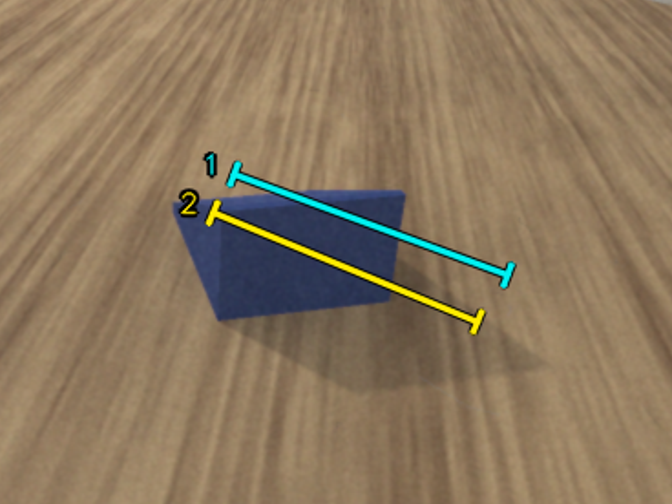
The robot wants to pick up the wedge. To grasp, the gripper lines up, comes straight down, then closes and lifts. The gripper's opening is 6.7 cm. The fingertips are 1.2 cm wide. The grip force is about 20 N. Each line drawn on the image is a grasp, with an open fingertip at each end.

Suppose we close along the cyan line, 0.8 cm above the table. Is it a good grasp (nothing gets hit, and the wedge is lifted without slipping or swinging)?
No.
